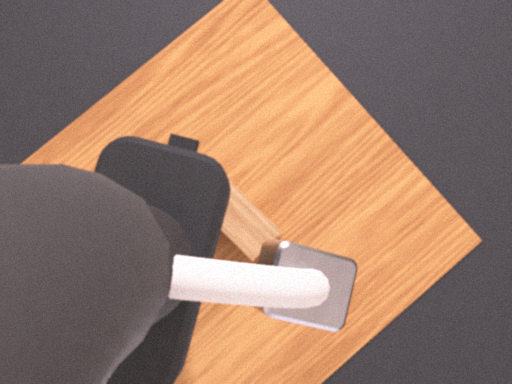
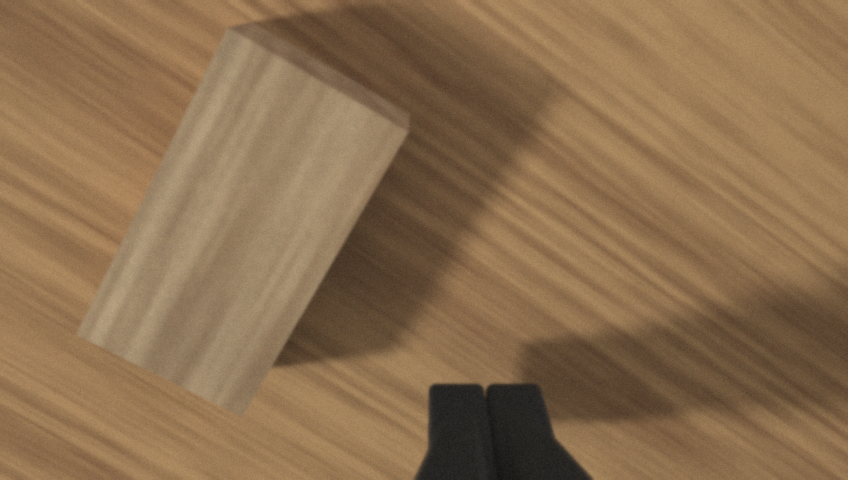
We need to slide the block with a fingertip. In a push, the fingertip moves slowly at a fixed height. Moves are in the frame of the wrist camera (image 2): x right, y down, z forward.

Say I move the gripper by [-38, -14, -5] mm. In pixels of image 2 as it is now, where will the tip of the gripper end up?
[232, 336]

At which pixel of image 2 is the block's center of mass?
[247, 221]

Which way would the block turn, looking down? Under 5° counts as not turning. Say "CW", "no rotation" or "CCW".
CW
